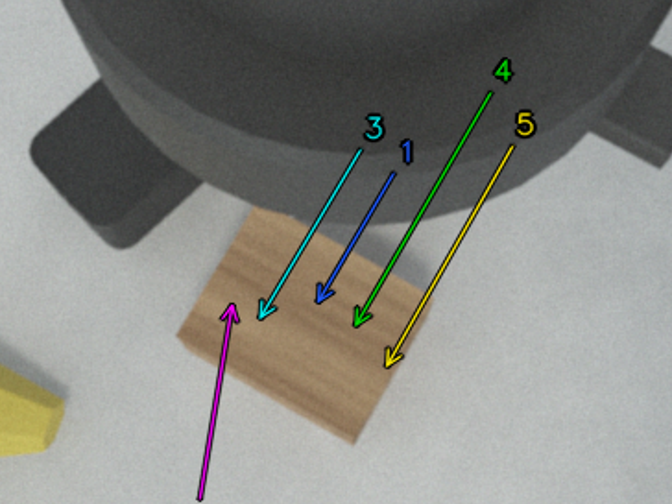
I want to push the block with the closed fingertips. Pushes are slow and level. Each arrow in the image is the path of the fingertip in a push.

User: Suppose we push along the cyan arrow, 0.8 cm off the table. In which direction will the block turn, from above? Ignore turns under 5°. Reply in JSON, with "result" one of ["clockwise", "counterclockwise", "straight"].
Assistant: {"result": "counterclockwise"}

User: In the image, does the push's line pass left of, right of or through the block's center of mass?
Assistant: Left of it

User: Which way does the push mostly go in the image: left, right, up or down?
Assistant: down
